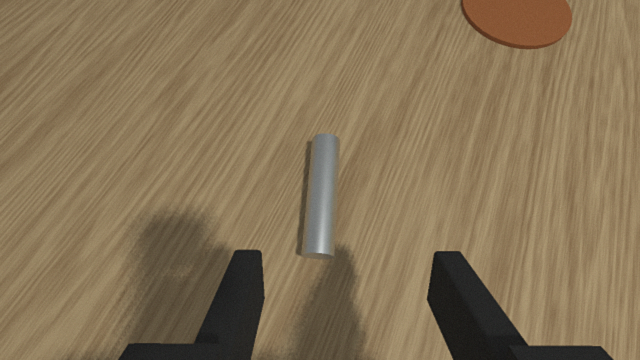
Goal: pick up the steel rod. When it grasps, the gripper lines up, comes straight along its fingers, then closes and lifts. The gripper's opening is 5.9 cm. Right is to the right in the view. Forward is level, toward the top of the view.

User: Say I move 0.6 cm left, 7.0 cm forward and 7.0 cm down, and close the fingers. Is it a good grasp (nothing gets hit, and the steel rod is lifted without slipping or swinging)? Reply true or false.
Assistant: true

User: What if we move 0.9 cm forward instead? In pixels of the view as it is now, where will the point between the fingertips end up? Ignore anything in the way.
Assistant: [345, 250]

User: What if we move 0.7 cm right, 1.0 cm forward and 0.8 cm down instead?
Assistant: [362, 253]

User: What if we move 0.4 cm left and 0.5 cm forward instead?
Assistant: [334, 263]

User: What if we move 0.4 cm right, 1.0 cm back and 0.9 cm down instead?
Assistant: [356, 308]
